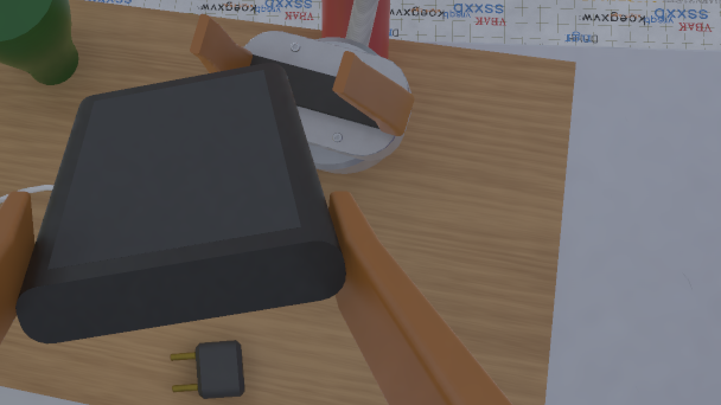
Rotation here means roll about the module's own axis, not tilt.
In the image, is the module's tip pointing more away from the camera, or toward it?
away
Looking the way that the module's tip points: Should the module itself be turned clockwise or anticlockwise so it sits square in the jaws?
clockwise
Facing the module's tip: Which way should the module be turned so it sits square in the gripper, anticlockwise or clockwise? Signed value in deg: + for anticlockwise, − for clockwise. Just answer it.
11
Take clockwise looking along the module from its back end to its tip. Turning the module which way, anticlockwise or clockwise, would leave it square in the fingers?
clockwise
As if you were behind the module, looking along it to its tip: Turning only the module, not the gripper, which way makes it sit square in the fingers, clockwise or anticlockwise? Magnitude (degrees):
clockwise, 11 degrees
